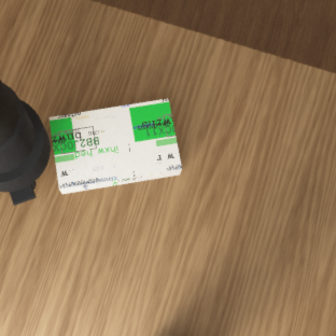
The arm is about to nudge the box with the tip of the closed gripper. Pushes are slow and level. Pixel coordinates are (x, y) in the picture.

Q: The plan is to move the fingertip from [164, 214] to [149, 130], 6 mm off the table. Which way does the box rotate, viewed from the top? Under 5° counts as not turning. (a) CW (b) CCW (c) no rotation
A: b
